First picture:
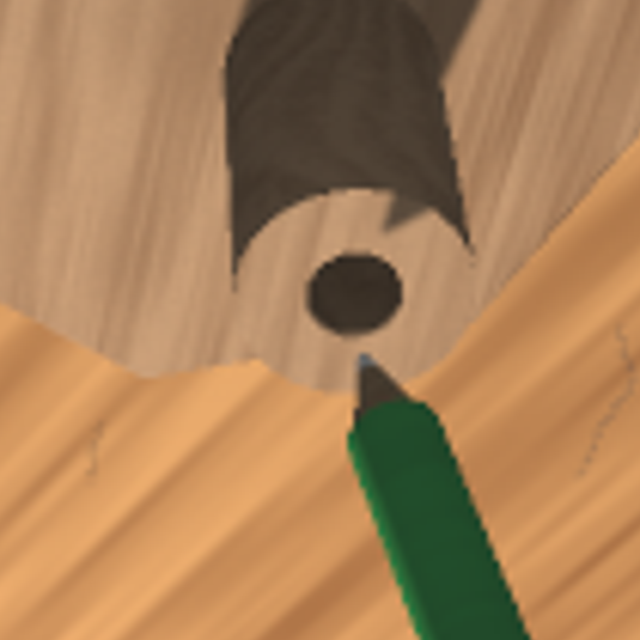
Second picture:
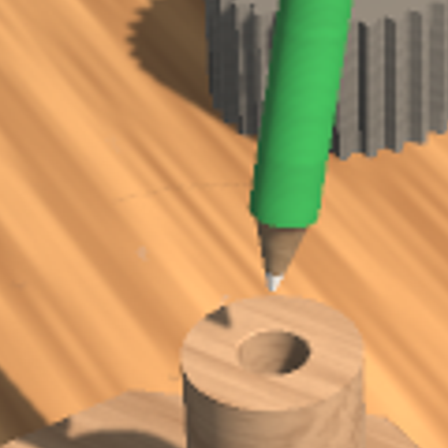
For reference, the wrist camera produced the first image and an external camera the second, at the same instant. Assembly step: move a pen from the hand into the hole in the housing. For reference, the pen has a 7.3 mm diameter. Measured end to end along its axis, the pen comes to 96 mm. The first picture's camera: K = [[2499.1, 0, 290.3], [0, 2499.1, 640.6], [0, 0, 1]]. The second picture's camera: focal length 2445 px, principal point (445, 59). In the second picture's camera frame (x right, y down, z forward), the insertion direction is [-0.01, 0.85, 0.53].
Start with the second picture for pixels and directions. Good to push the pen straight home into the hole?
No. Tilt the pen's rear end 9° left and 8° to the near side, pivoting on its leading end. Then push it straight in.
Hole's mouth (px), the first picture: (355, 295)
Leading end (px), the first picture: (362, 356)
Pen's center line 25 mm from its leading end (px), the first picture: (452, 583)
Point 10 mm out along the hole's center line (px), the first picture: (363, 369)
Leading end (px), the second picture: (271, 290)
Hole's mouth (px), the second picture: (272, 351)
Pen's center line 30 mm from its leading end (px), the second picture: (311, 28)
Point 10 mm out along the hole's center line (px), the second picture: (269, 276)
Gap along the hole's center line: 0.008 m
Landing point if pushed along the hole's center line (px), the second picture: (274, 351)
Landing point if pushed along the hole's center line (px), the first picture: (355, 296)
